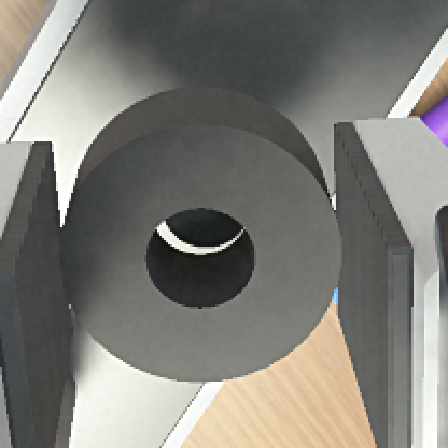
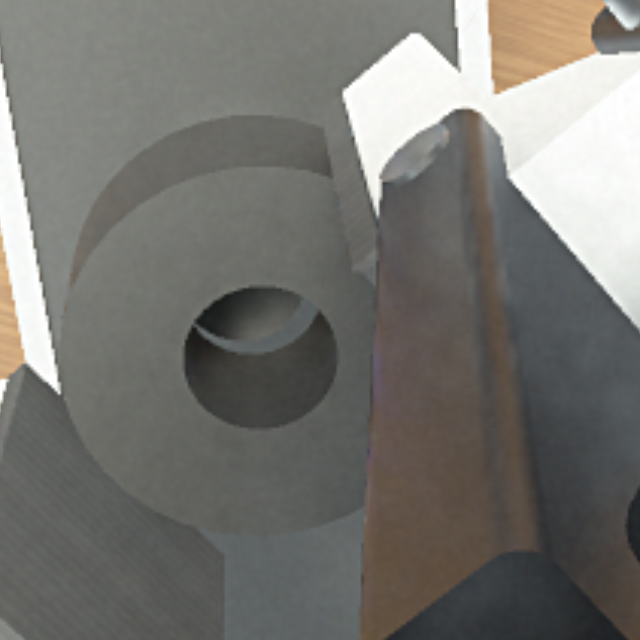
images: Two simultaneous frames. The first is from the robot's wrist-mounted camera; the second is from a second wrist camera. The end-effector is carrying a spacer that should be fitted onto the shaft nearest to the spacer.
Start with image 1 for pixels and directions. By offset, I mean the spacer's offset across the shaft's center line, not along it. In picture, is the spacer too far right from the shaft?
No
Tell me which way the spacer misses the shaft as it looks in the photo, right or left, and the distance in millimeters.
Left, 1 millimeter
